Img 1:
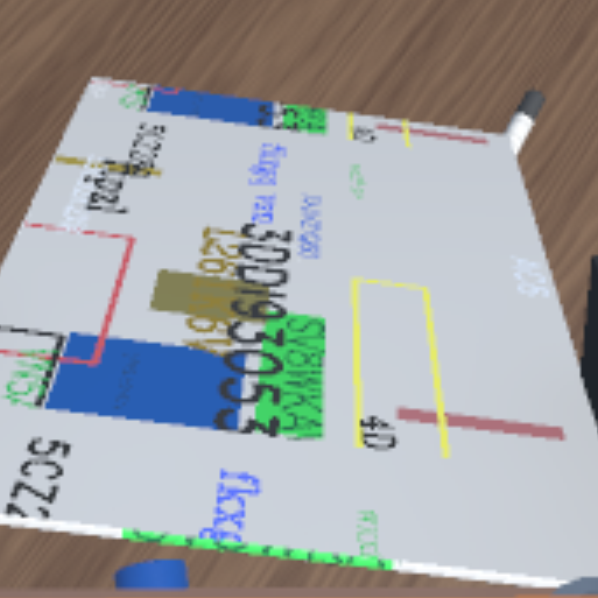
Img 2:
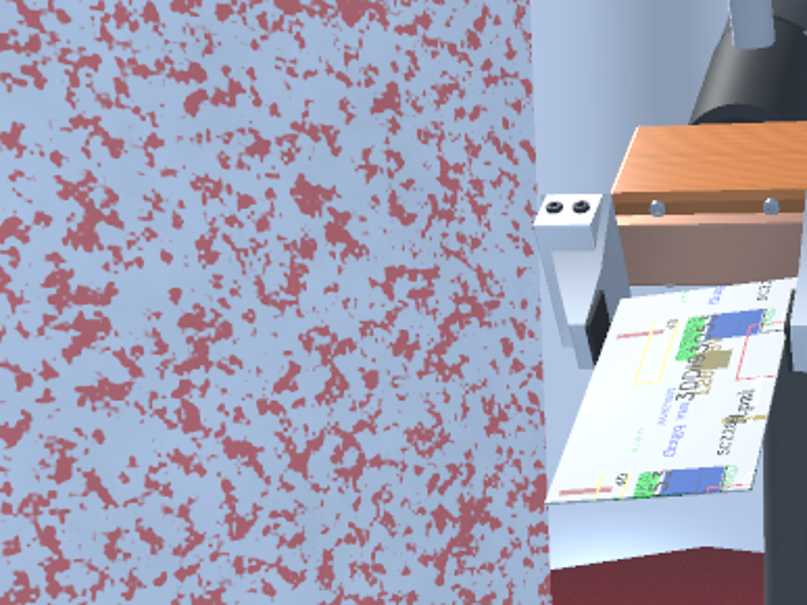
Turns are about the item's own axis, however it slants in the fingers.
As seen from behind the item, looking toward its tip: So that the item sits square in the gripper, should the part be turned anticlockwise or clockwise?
Anticlockwise

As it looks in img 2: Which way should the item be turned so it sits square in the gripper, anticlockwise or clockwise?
Clockwise
